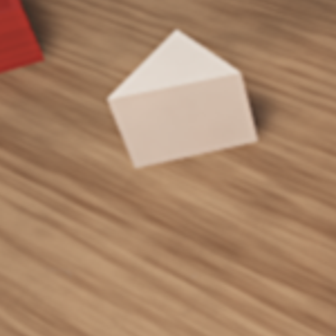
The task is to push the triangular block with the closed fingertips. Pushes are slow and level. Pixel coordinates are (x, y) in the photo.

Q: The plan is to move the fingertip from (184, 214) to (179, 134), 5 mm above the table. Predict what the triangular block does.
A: It slides, and turns clockwise by about 50° (seen from above).
